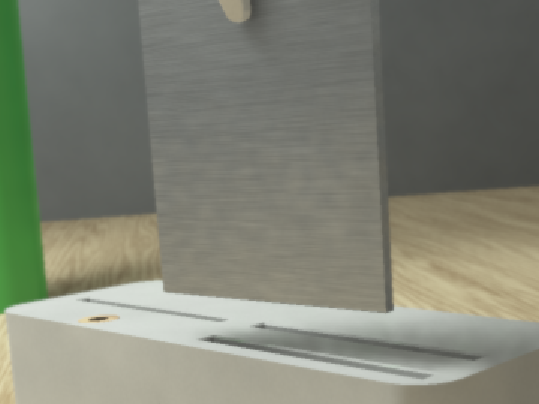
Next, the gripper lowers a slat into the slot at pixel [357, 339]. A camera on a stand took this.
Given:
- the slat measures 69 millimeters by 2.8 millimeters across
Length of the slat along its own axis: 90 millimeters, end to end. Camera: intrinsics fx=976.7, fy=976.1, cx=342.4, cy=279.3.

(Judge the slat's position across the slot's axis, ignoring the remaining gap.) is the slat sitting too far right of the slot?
no
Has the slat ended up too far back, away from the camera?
No
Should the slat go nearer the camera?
No
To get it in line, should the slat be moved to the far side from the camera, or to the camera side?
To the far side from the camera, 4 mm.
